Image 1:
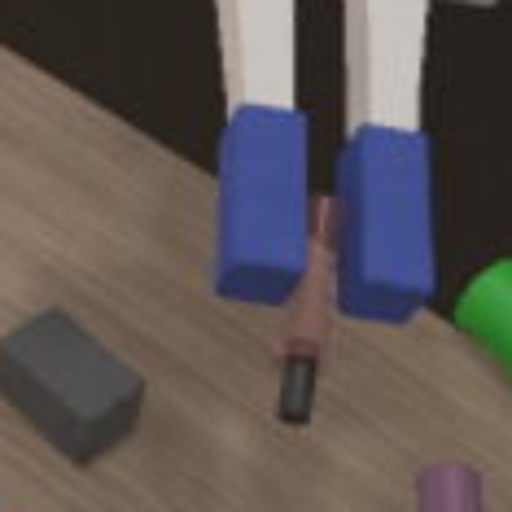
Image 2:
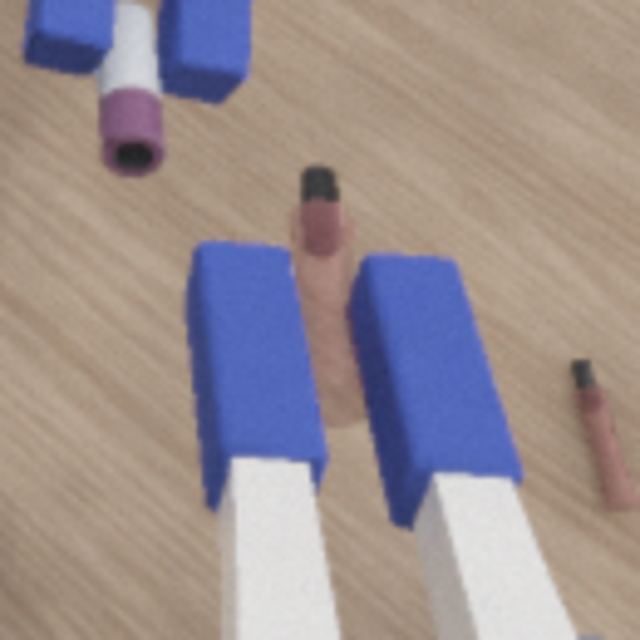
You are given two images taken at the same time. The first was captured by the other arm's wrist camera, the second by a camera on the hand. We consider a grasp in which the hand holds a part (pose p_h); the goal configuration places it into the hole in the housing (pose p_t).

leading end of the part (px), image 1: (293, 419)
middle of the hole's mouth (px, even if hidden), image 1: (448, 474)
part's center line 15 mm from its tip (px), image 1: (309, 306)
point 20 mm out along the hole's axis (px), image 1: (439, 321)
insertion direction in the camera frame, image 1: [-0.08, 0.88, -0.47]
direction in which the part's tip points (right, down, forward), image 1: [-0.20, 0.85, -0.48]
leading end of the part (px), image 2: (318, 177)
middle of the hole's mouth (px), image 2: (133, 156)
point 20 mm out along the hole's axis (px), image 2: (144, 299)
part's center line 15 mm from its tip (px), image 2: (323, 285)
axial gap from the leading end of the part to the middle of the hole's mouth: 3 mm
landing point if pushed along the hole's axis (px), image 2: (314, 155)
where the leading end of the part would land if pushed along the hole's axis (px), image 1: (293, 446)
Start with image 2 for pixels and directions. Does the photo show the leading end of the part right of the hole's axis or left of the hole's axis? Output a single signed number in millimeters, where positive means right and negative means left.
+19
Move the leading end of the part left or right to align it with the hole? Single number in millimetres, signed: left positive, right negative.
+19
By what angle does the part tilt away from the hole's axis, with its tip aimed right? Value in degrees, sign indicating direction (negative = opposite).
+7
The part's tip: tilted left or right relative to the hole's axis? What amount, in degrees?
7 degrees right
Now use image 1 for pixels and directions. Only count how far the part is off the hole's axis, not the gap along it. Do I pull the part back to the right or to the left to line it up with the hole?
right
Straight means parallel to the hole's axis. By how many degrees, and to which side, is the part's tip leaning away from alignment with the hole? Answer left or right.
7 degrees, left
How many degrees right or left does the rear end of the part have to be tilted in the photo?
7° left.
